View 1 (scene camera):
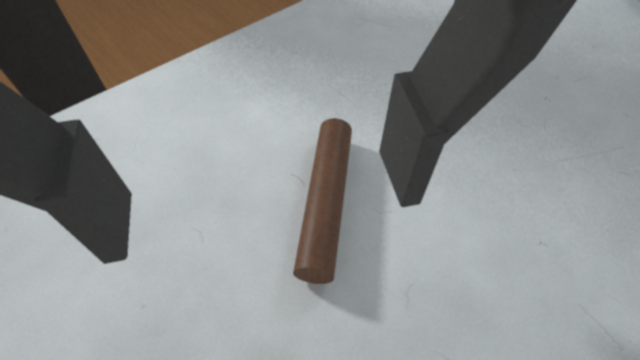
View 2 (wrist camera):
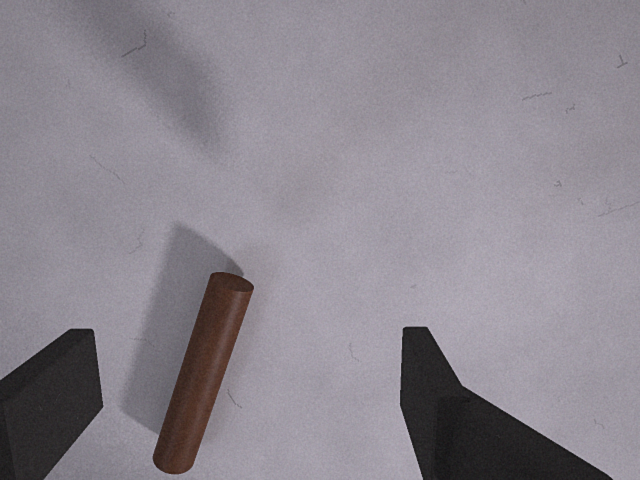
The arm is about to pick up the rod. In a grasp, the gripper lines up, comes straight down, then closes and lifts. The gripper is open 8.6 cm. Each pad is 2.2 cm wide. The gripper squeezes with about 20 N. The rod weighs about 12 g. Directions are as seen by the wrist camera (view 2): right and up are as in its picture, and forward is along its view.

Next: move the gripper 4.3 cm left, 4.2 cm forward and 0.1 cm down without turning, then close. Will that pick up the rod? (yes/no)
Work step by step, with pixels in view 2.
Open fingertips: [41, 340] and [266, 338]
Their height above the table: 1.5 cm
Way in: clear.
The fingers overlap it by 0.2 cm from their tips.
They meet a corner or a slope.
That's too steep for friction to hold.
Answer: no

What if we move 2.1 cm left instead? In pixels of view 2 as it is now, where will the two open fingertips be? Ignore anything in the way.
[25, 368] and [326, 367]
